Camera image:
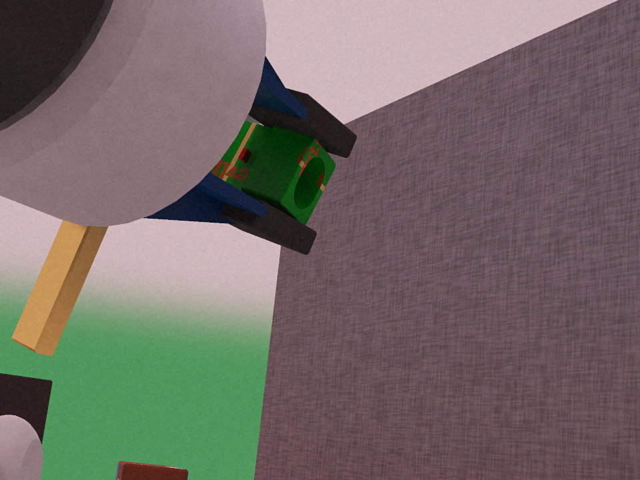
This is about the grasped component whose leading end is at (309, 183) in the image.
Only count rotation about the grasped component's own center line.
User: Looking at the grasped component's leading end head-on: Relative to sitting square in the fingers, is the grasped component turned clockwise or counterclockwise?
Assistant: Clockwise
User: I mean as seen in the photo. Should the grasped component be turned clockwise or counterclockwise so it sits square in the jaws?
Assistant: Counterclockwise
